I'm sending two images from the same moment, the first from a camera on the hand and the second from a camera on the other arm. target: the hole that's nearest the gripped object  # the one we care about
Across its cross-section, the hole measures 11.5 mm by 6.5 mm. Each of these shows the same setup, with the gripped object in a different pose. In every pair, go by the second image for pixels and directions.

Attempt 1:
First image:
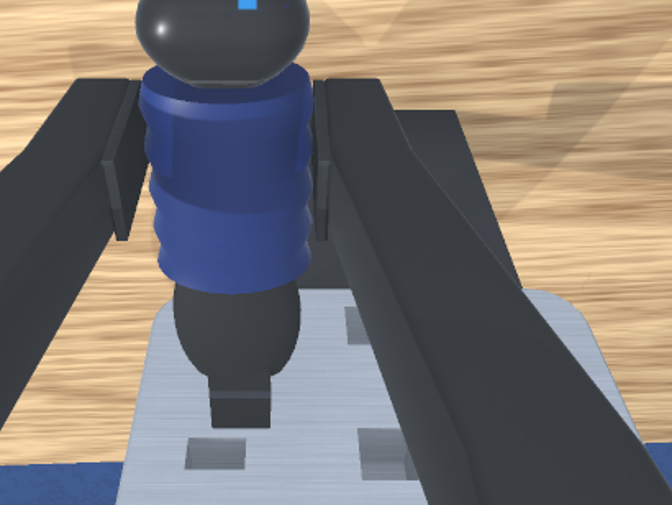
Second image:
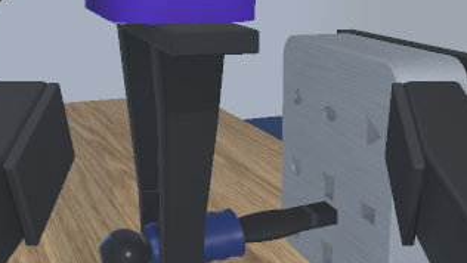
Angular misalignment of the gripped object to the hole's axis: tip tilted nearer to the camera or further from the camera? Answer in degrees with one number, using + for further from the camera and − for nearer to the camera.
-2
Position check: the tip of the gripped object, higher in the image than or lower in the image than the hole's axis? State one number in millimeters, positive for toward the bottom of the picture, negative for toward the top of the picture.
-2.1
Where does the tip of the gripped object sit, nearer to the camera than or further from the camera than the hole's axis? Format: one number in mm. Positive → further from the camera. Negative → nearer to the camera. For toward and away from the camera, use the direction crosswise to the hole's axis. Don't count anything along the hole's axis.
5.1
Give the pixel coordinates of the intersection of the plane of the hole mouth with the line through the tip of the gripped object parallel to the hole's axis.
[359, 208]
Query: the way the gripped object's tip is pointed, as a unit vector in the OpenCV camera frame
[0.92, -0.15, 0.36]

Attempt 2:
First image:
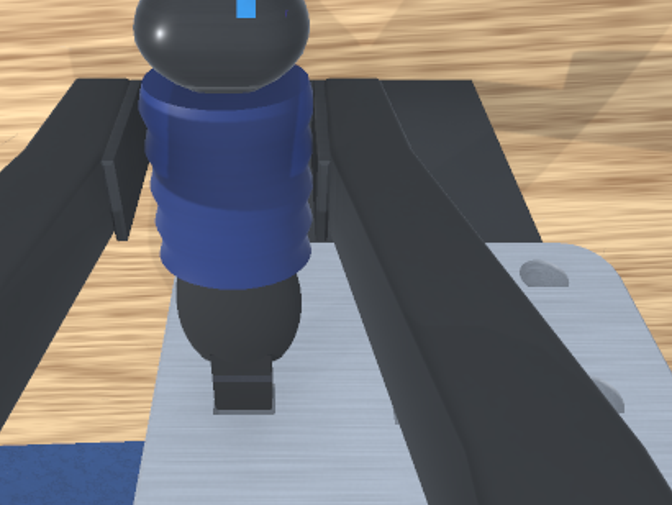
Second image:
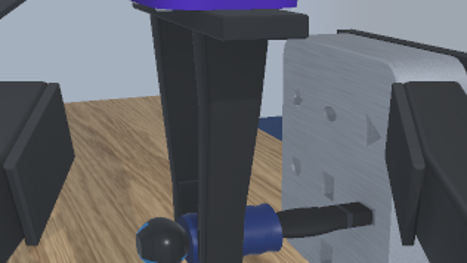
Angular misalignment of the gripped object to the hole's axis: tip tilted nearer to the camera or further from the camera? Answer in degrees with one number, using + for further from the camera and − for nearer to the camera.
0
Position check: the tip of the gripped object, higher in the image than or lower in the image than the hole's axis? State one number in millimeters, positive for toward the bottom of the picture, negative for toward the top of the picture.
0.0
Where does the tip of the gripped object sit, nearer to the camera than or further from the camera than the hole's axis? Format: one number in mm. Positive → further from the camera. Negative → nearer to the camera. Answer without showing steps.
0.0
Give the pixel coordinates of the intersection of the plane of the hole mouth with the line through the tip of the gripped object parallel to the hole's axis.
[366, 212]
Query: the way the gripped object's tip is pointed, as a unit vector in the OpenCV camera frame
[0.92, -0.09, 0.38]

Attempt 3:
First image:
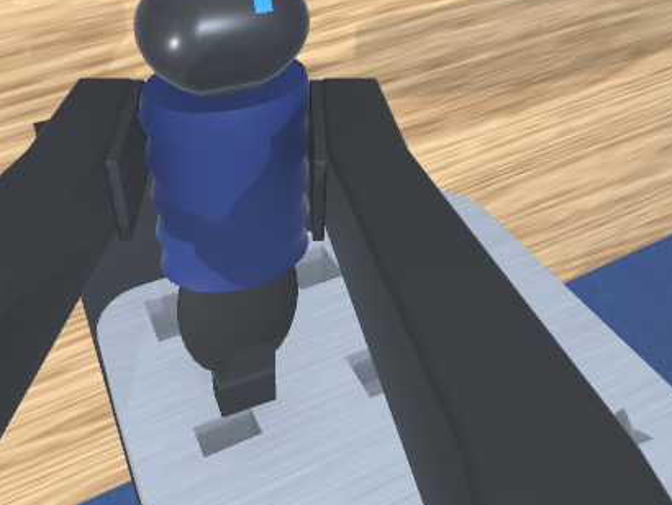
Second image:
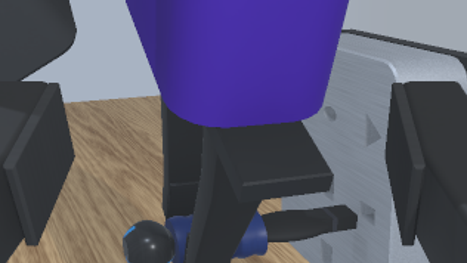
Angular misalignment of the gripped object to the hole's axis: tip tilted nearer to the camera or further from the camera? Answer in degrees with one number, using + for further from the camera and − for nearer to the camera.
0
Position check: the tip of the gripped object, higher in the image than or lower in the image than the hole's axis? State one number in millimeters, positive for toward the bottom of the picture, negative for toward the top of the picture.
0.4
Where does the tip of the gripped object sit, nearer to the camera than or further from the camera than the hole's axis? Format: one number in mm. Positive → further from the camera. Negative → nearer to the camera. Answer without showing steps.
5.3
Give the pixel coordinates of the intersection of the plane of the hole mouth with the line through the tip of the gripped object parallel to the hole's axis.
[360, 214]
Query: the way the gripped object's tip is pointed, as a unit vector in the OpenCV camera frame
[0.92, -0.09, 0.38]

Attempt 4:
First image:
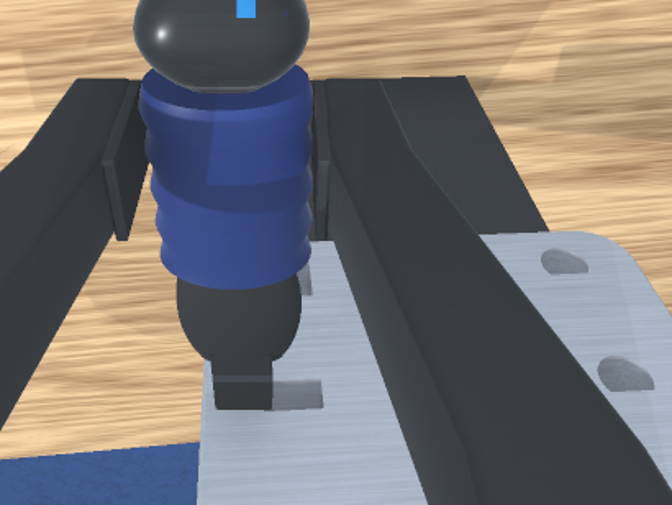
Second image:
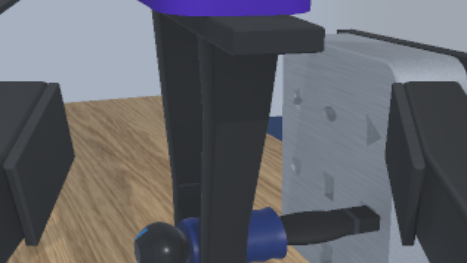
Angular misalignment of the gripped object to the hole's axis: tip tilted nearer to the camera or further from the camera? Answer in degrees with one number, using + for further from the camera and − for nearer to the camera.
0
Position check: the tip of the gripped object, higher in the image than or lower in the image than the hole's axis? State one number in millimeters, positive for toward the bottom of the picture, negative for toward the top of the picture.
2.1
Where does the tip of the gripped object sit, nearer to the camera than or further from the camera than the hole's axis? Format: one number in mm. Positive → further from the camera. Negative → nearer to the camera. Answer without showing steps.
-9.2
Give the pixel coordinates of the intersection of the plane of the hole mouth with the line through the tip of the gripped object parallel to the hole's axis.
[379, 216]
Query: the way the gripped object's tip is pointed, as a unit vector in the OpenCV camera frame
[0.92, -0.09, 0.38]

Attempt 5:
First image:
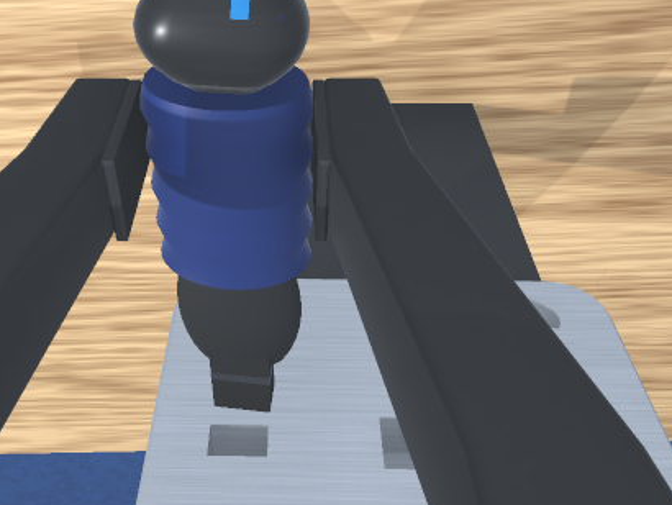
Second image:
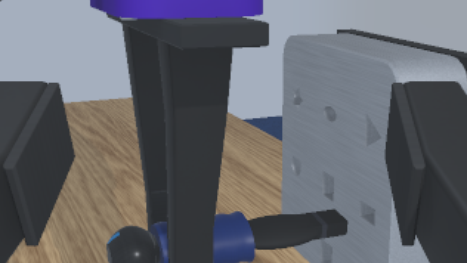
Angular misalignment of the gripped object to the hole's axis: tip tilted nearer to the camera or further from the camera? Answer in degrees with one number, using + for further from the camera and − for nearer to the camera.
0
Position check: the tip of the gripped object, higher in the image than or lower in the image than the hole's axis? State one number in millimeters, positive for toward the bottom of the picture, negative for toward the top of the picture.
1.9
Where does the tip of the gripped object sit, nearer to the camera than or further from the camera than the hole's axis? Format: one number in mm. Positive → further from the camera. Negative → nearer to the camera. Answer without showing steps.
2.4
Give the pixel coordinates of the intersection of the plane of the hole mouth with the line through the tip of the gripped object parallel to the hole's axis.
[364, 218]
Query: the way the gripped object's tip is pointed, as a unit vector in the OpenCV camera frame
[0.92, -0.09, 0.38]

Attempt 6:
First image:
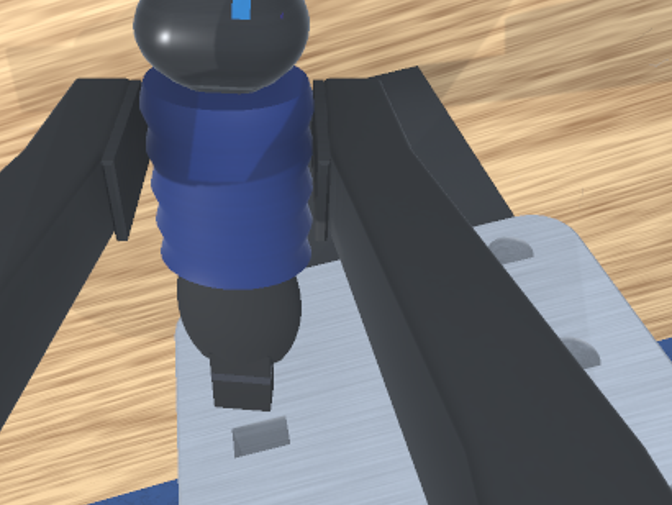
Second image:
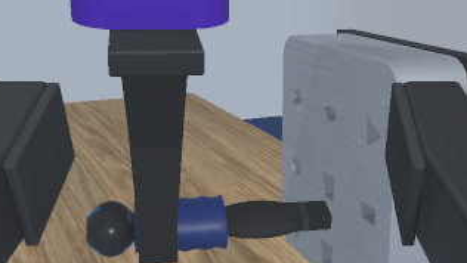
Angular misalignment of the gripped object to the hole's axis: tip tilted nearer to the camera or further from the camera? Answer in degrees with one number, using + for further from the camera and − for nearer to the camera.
-9
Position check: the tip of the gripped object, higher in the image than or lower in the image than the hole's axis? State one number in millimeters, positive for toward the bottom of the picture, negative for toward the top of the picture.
-1.4
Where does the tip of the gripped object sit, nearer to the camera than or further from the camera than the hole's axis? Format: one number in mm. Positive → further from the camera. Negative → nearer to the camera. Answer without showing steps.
-0.5
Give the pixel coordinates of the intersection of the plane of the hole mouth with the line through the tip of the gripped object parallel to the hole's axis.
[367, 208]
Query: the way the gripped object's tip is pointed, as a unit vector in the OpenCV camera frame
[0.98, -0.04, 0.21]
